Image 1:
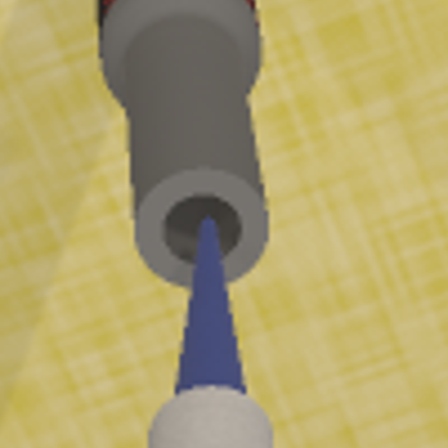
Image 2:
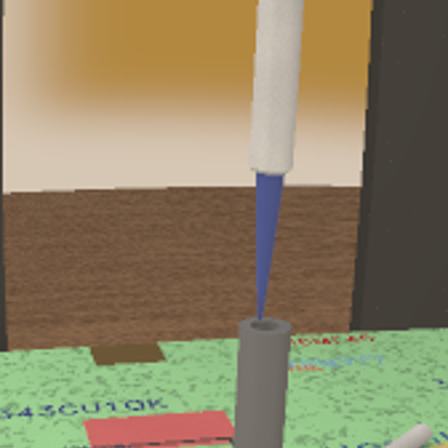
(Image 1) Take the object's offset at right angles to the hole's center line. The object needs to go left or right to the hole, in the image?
Left
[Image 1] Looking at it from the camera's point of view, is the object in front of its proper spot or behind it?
front
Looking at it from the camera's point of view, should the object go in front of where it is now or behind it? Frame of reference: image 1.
behind
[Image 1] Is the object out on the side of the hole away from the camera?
No
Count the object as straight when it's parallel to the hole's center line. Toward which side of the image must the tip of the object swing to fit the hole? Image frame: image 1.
Left
